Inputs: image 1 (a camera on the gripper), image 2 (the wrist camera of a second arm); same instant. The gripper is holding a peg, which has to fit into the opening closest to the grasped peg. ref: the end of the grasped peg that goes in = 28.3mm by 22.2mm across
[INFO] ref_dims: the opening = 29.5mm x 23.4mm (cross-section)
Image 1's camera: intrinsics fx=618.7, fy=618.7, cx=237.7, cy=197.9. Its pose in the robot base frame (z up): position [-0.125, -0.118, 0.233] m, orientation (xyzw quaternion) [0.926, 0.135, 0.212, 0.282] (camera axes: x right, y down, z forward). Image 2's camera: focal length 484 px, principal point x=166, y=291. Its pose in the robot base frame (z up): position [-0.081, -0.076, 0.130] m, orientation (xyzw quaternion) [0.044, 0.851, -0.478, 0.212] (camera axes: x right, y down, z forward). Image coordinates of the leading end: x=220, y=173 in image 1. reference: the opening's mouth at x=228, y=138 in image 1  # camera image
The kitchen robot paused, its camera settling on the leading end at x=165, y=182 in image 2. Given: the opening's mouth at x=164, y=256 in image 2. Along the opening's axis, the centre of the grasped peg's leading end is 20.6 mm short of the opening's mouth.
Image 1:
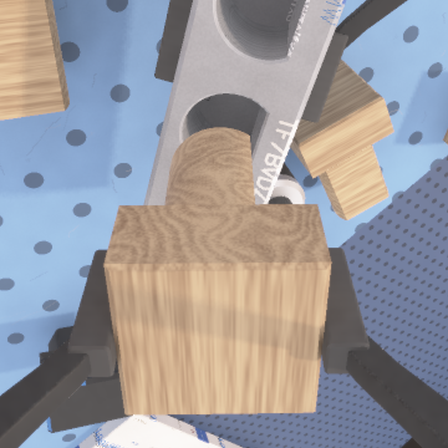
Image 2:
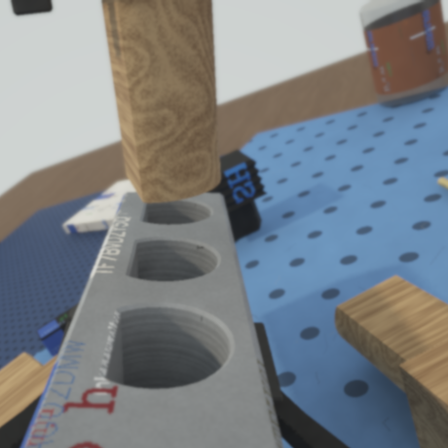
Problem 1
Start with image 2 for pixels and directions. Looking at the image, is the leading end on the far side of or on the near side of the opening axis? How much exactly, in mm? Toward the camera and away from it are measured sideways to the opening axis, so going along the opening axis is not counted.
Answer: near side, 0.1 mm

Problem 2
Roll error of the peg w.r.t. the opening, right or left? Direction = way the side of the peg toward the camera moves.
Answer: right

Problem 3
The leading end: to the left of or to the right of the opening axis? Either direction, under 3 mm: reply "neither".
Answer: neither

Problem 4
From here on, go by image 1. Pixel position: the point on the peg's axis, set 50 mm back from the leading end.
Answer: x=219, y=290

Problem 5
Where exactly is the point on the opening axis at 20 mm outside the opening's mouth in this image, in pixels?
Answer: x=220, y=172

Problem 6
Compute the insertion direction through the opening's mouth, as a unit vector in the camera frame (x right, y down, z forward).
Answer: [0.10, -0.55, 0.83]

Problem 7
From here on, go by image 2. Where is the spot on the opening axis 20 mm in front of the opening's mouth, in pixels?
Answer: x=164, y=185

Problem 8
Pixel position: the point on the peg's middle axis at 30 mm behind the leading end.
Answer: x=151, y=53

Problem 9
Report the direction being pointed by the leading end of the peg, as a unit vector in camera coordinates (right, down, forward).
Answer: [0.10, 0.86, 0.50]

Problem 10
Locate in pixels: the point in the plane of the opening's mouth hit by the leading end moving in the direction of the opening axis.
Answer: x=164, y=256

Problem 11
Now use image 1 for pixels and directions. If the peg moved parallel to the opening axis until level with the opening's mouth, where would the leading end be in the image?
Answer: x=228, y=138
